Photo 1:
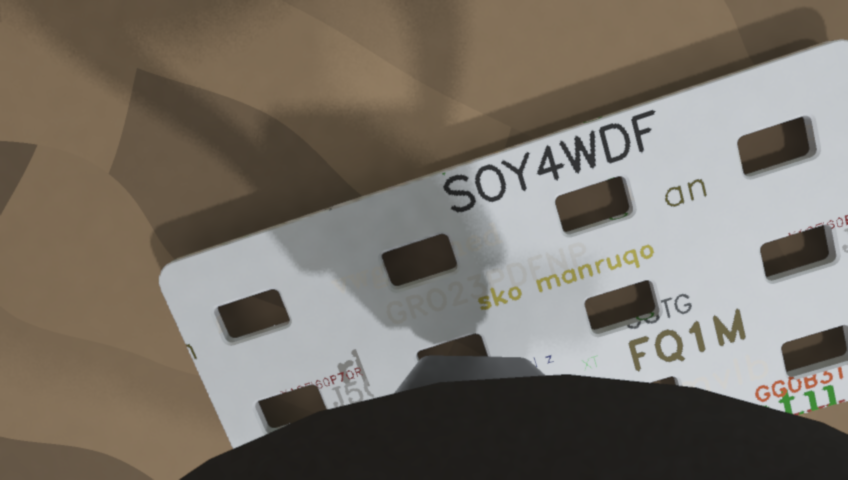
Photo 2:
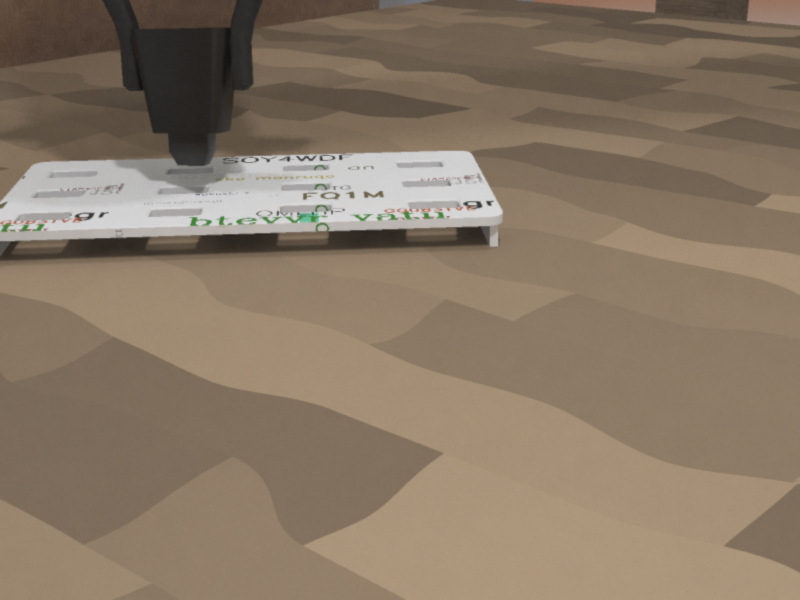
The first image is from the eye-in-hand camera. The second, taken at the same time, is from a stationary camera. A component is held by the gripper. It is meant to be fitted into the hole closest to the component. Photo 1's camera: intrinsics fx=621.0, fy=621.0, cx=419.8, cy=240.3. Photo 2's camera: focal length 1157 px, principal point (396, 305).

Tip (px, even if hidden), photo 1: (472, 370)
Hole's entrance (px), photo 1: (453, 360)
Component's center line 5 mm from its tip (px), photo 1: (473, 376)
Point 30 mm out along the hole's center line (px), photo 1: (459, 415)
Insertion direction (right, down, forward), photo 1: [0.00, -0.23, 0.97]
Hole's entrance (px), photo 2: (183, 189)
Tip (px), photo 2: (193, 164)
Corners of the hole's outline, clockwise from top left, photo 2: (160, 186), (208, 185), (206, 192), (157, 194)
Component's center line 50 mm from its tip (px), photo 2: (185, 34)
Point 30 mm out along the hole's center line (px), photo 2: (177, 114)
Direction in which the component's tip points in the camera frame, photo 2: [0.02, 0.97, 0.23]
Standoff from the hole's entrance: 0.99 cm
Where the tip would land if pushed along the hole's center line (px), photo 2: (195, 189)
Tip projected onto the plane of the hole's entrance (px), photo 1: (469, 354)
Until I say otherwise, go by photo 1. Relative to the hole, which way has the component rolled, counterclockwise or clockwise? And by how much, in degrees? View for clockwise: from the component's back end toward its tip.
Clockwise, 19°
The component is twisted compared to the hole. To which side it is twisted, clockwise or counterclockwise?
Clockwise
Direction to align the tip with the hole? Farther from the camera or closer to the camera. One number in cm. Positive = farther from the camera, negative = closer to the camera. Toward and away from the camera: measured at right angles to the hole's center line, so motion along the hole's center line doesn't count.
+0.09
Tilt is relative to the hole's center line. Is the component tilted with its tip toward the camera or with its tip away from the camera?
It's tilted 8° with its tip away from the camera.
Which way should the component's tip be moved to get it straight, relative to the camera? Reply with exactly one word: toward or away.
toward
